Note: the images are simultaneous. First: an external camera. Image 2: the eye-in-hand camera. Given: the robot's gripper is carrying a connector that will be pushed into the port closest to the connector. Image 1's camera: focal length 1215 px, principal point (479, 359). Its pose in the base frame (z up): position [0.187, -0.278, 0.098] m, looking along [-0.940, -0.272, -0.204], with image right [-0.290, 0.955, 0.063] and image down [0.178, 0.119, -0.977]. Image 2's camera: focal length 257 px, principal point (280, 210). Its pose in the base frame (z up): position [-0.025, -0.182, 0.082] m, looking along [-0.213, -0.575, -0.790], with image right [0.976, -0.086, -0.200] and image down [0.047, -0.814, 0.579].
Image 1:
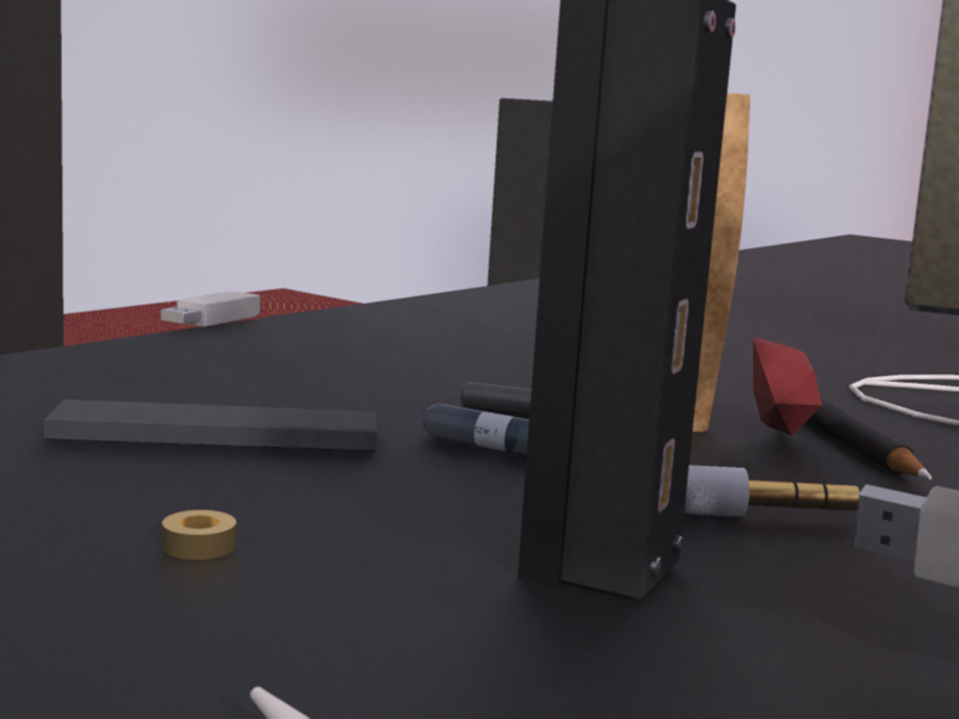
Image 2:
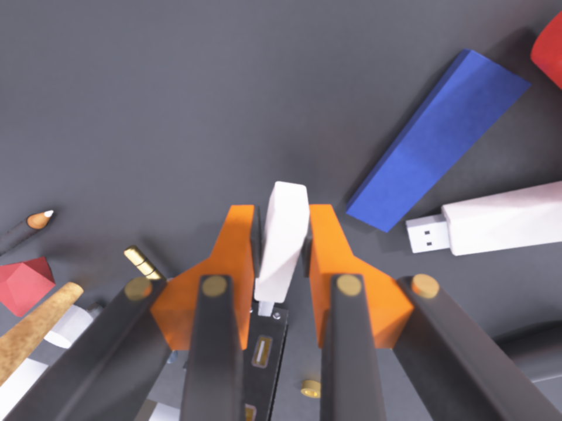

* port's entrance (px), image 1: (666, 475)
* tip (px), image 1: (859, 516)
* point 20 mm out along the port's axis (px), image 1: (762, 493)
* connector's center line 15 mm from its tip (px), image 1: (940, 534)
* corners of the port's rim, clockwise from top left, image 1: (665, 448), (673, 442), (667, 501), (659, 508)
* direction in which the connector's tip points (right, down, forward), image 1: [-0.84, -0.17, 0.51]
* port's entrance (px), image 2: (262, 350)
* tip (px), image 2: (265, 301)
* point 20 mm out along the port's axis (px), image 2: (263, 328)
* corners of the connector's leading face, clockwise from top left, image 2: (260, 287), (271, 288), (270, 316), (258, 315)
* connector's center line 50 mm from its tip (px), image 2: (291, 198)
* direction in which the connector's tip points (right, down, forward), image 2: [-0.18, 0.77, 0.61]
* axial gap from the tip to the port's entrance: 39.1 mm
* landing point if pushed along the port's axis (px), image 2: (262, 348)
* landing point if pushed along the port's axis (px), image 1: (666, 478)

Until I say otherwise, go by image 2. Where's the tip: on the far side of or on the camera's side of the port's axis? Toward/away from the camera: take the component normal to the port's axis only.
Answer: far side

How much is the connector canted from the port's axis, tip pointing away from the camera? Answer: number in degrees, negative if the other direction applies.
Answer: 1.0

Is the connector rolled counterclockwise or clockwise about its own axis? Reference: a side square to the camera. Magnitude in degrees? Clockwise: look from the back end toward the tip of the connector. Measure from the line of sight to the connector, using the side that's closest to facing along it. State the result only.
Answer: counterclockwise, 10.0°

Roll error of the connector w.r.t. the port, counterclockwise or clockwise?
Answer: counterclockwise

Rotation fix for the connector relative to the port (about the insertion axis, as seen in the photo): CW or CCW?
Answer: CW

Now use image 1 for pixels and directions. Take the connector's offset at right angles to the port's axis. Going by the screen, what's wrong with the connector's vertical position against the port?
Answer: It's low

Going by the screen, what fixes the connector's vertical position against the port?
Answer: Bring it higher
